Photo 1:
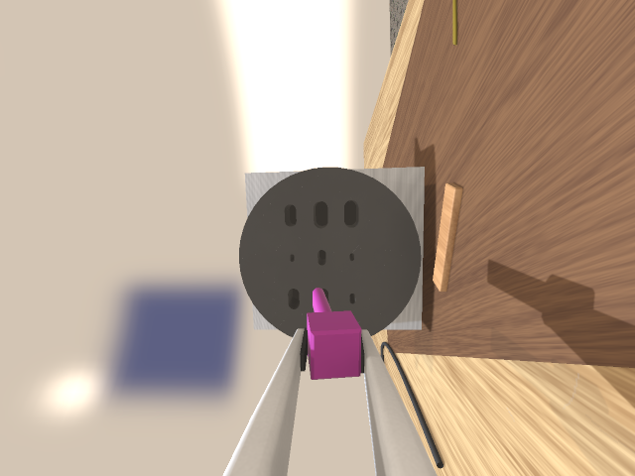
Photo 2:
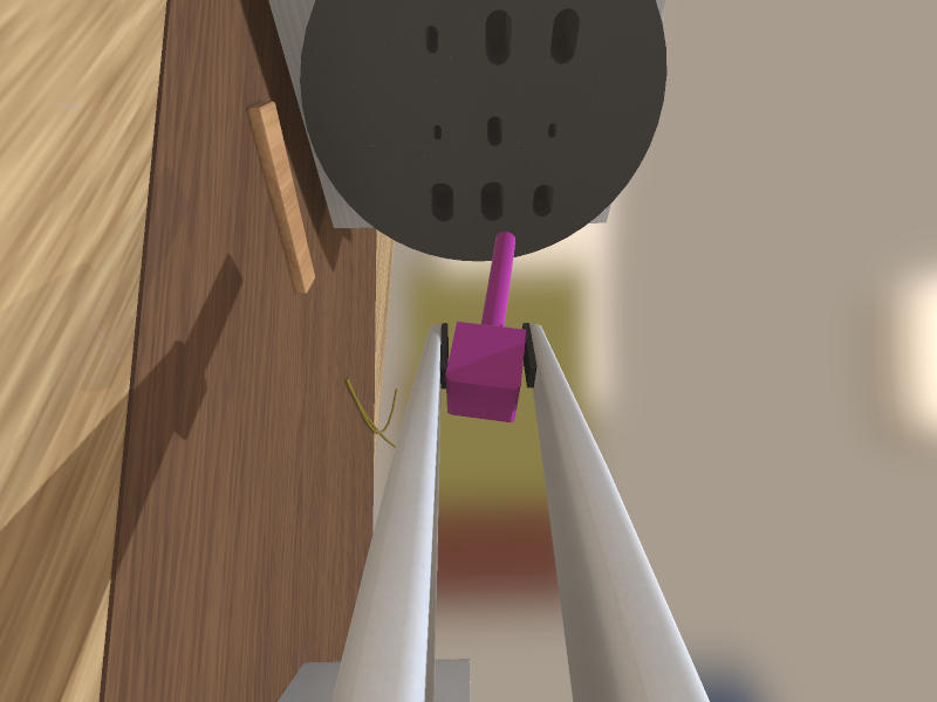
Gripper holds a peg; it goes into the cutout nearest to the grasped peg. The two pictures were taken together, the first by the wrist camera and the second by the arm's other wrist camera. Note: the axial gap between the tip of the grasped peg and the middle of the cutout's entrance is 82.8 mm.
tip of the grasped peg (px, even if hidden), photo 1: (318, 298)
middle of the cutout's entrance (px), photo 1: (321, 257)
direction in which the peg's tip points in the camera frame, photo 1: [-0.10, -0.12, 0.99]
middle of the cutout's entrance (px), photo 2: (494, 131)
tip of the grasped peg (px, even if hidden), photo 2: (505, 246)
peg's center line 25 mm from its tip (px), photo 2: (496, 304)
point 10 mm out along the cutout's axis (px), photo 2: (496, 143)
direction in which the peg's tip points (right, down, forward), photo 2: [0.14, -0.78, 0.61]
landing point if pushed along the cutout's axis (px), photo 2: (491, 117)
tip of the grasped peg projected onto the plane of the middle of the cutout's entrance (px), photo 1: (323, 264)

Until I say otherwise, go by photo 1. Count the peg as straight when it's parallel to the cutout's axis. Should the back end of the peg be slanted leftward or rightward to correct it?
It should be slanted leftward.

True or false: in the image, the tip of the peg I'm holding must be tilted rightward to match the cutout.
True

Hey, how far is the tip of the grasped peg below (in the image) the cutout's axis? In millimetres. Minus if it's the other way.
5.8

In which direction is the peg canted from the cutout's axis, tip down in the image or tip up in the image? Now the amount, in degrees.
0°

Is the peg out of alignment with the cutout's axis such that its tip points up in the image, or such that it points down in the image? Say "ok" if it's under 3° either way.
ok

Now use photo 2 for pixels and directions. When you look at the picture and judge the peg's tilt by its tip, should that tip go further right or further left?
The tip should go further left.

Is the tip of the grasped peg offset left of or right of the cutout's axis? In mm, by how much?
0.7 mm left
